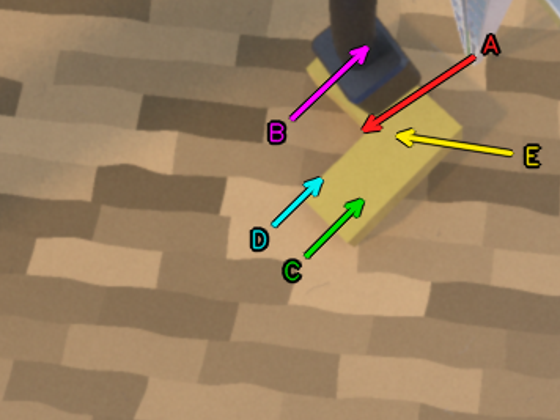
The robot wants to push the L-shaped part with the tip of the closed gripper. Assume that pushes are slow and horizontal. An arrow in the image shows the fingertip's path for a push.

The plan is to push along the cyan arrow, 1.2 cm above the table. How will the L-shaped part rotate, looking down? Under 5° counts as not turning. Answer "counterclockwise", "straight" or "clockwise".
straight
